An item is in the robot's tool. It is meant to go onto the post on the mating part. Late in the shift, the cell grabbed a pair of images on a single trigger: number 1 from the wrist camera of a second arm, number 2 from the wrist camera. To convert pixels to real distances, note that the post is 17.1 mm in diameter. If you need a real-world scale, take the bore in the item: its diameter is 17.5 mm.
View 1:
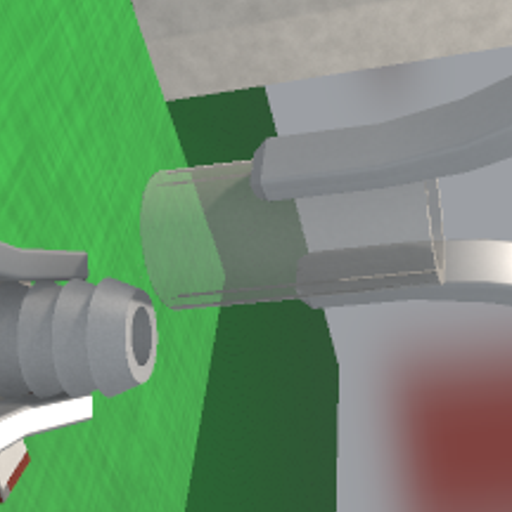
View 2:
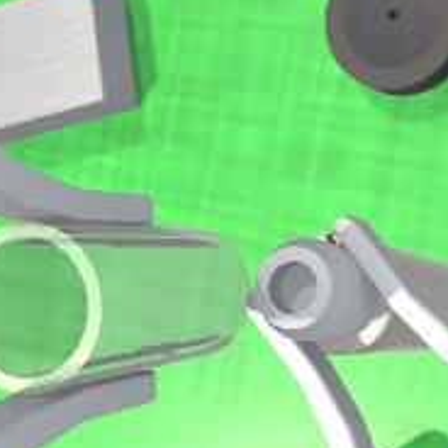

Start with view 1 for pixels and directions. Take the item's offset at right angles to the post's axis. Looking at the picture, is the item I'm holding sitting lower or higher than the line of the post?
higher

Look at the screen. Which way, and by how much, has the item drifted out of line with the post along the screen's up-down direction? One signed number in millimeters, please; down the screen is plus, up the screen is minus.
-13.9 mm

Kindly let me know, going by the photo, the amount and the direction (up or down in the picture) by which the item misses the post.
Up, 13.9 mm

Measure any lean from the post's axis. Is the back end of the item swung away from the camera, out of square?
No

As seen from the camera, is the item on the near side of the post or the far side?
far

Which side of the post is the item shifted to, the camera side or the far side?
The far side, 9.9 mm.

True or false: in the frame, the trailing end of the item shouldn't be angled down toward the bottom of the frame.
False

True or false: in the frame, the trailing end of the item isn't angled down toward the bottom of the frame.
True

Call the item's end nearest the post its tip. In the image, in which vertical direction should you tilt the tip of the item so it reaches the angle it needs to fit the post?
Up
